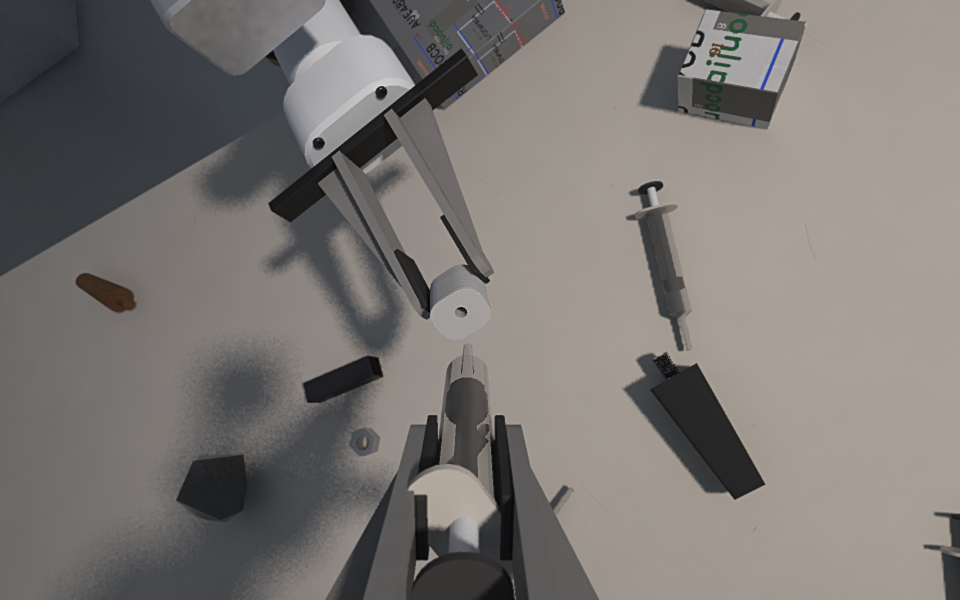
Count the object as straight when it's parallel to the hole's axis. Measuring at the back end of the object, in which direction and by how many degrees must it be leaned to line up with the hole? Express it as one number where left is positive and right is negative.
-3°
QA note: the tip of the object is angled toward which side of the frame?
Right
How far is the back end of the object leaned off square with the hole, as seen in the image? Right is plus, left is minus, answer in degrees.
-3°
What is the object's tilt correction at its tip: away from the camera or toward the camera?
The tip needs 13° toward the camera.
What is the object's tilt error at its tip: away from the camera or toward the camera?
The tip is off by 13° away from the camera.
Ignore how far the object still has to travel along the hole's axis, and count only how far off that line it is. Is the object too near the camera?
No
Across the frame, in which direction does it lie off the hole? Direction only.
right
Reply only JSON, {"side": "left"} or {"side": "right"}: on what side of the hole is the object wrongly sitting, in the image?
{"side": "right"}
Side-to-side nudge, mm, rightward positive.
-1.0 mm
